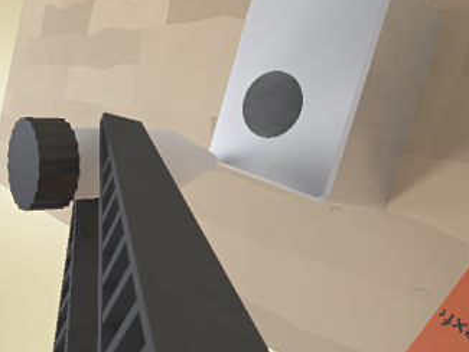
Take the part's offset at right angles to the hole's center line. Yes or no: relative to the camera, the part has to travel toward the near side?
Yes

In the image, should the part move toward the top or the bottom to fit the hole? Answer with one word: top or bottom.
top

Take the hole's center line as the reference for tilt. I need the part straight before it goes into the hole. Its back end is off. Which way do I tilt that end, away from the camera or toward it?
Toward the camera.

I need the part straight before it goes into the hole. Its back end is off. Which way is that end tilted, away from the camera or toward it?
Away from the camera.

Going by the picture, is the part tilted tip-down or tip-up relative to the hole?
tip-up

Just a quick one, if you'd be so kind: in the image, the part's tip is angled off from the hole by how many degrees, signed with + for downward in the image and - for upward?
-8.8°
